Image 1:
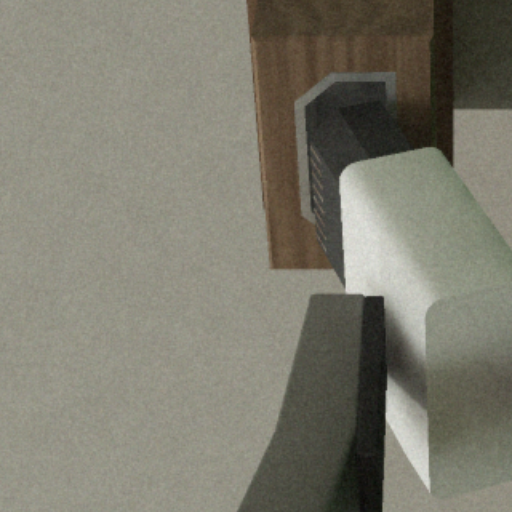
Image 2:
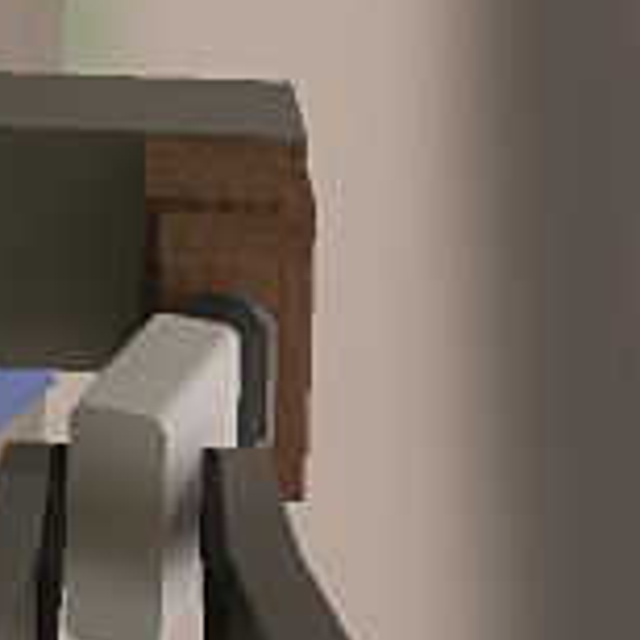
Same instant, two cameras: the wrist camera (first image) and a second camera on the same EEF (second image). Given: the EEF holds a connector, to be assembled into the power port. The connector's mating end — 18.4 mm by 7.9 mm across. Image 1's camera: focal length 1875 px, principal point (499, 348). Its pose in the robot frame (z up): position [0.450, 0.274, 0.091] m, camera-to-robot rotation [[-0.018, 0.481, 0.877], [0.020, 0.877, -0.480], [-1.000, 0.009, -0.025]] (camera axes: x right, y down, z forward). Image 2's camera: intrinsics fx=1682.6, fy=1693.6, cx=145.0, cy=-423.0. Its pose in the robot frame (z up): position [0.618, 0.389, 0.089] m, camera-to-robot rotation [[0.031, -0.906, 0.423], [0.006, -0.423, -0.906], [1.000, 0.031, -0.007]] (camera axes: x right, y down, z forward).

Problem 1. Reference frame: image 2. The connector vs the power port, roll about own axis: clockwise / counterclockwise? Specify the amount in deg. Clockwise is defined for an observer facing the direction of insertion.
0°

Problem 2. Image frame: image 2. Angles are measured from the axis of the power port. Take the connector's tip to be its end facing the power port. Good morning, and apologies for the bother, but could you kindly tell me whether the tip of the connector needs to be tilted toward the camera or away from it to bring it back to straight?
Toward

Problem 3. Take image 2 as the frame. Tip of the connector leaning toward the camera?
No

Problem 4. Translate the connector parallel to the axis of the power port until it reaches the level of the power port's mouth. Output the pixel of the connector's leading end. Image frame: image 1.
(348, 173)

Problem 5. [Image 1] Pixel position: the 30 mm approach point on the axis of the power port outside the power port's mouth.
(335, 327)

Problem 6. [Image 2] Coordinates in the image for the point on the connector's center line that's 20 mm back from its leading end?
(177, 445)

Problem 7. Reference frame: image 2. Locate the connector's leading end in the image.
(233, 371)

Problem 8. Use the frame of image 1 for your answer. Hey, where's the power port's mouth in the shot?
(348, 159)

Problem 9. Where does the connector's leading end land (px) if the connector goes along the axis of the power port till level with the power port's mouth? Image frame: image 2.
(232, 366)

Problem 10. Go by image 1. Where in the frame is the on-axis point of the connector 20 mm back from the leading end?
(411, 281)

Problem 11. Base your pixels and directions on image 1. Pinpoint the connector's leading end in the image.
(347, 180)

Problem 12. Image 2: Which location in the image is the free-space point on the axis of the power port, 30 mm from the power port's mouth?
(244, 510)

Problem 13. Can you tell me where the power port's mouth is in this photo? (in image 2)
(231, 380)

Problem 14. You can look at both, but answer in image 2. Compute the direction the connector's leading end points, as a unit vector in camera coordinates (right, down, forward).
[0.36, 0.03, 0.93]

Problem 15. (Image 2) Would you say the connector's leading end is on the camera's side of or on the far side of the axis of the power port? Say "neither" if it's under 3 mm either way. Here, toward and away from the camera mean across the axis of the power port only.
neither

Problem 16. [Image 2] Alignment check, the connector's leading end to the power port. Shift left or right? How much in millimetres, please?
0 mm

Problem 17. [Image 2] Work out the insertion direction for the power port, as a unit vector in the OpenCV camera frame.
[0.01, 0.02, 1.00]
